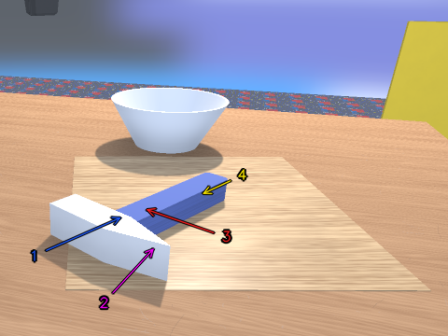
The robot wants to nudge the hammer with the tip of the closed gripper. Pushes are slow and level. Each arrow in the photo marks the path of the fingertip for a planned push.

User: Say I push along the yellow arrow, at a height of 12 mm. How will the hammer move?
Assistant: It slides along with almost no turn.
